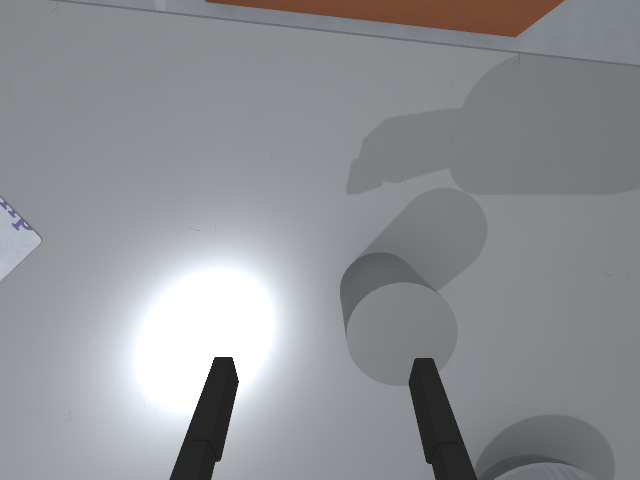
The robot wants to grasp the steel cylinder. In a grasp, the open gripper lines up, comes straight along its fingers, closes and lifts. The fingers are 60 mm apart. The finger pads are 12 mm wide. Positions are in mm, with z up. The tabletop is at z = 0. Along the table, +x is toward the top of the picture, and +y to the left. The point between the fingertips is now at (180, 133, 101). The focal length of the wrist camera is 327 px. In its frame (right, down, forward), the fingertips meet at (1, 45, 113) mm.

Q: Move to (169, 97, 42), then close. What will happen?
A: It's held firmly, and lifts cleanly.

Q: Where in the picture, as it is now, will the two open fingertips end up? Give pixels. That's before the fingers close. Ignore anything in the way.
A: (335, 325) and (449, 326)

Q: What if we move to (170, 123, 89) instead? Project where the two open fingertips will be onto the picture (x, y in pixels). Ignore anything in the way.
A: (271, 376) and (427, 377)

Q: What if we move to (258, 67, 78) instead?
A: (422, 140) and (586, 140)
